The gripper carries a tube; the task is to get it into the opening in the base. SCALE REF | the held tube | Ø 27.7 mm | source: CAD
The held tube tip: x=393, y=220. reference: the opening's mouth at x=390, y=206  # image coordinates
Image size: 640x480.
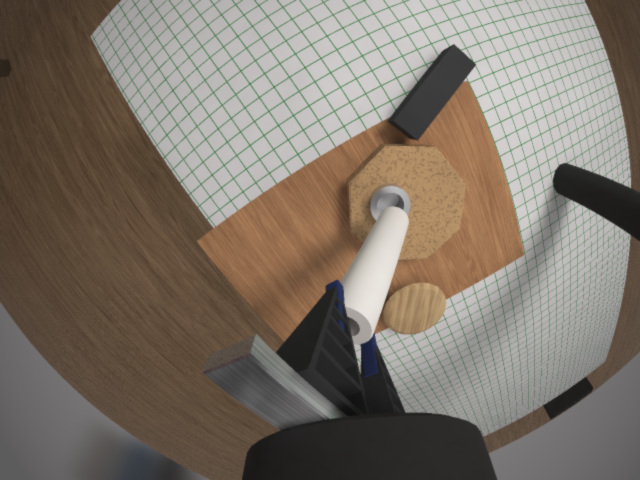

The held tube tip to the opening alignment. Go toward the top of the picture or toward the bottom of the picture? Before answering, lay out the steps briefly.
Tip at x=393, y=220, opening at x=390, y=206
Gap along the axis ≈ 37.9 mm
Pushed straight in, it lands at x=386, y=208
Its miss has a component of 2.3 px toward the bottom of the picture
Scale that way ≈ 0.92 px/mm
Offset = 2.3 / 0.92 = 2.5 mm
Answer: Up
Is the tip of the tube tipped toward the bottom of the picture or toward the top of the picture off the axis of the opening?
Up
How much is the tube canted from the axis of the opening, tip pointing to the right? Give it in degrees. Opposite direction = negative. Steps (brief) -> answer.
Tip at x=393, y=220
50 mm back along its center line: x=383, y=245
If it were straight, that would be at x=407, y=244
The difference has a component of 23.1 px to the left
At about 1.29 px/mm, that's 23.1 / 1.29 = 17.9 mm
Its rear end leans asin(17.9 / 50) = 21° that way, so its tip points to the right
Answer: +21
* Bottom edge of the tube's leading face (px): x=392, y=234
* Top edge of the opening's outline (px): x=391, y=192
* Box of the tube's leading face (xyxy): [379, 206, 408, 234]
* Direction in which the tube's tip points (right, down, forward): [0.36, -0.48, 0.80]
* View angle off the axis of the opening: 21°
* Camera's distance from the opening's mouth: 28.8 cm
